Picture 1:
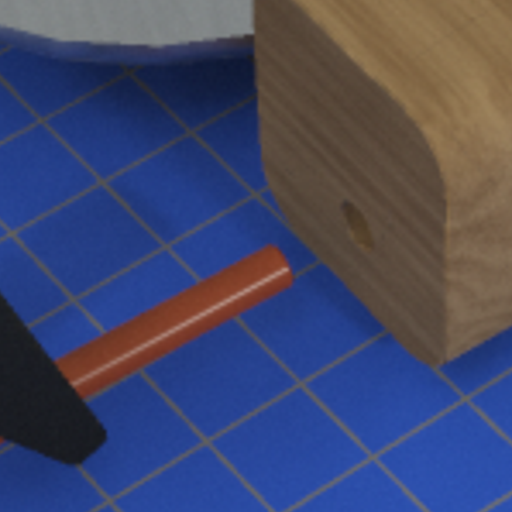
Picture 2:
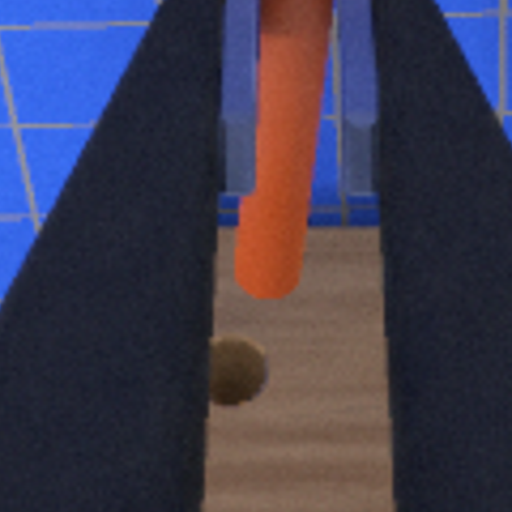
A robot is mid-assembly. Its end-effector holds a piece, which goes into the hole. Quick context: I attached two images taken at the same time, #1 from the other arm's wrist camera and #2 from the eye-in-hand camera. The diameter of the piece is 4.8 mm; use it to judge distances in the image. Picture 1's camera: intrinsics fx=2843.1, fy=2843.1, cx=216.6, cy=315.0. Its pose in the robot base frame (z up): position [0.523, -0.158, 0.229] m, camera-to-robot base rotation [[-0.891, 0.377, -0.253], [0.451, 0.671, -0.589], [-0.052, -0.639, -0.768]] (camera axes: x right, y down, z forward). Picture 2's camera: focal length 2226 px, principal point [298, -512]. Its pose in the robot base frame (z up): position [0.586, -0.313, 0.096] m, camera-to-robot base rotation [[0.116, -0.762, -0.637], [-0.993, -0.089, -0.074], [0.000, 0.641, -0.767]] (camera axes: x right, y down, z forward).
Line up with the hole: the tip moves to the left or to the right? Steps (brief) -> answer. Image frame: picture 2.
Tip at [267, 273], hole at [230, 369]
Gap along the axis ≈ 7.3 mm
Pushed straight in, it lands at [268, 327]
Its miss has a component of 38.6 px to the right
Scale that way ≈ 13.77 px/mm
Offset = 38.6 / 13.77 = 2.8 mm
Answer: left
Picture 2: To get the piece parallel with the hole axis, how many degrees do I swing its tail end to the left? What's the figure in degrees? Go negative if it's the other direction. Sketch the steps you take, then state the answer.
Tip at [267, 273]
20 mm back along its center line: [288, 82]
If it were straight, that would be at [264, 108]
The difference has a component of 25.1 px to the right
At about 15.21 px/mm, that's 25.1 / 15.21 = 1.7 mm
Its tail end leans asin(1.7 / 20) = 5° that way, so its tip points to the left
Answer: 5
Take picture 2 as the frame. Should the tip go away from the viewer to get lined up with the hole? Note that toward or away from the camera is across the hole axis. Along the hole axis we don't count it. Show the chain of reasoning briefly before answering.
Picture 2: tip at [267, 273], hole at [230, 369]
Picture 1: tip at [283, 263], hole at [357, 226]
Let g be the gap along the axis, d the offset away from picture 2's camera, and s the offset to the right in picture 2
s ≈ 2.8 mm
In picture 2 it looks 6.2 mm out along the axis: 0.48 g + 0.88 d - 0.01 s = 6.2
In picture 1 it looks 8.3 mm out along the axis: 0.93 g + 0.29 d + 0.23 s = 8.3
Solving: g = 7.3 mm, d = 3.1 mm
Answer: no
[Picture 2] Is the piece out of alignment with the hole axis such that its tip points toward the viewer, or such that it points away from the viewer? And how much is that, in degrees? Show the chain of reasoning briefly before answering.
If it were straight, the piece would be seen about 31° from end-on
It's seen about 37° from end-on
Its tail end leans 37 - 31 = 6° away from the viewer, so its tip points toward the viewer
Answer: 6 deg toward
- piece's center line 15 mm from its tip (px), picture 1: [155, 333]
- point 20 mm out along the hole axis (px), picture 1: [191, 316]
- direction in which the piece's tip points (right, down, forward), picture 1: [0.86, -0.47, 0.19]
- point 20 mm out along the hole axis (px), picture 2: [224, 214]
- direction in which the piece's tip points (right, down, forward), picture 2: [-0.08, 0.83, 0.55]
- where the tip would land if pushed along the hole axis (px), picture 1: [342, 231]
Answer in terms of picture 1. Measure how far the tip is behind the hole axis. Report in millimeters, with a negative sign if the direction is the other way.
4.2
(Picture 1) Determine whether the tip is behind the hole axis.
yes
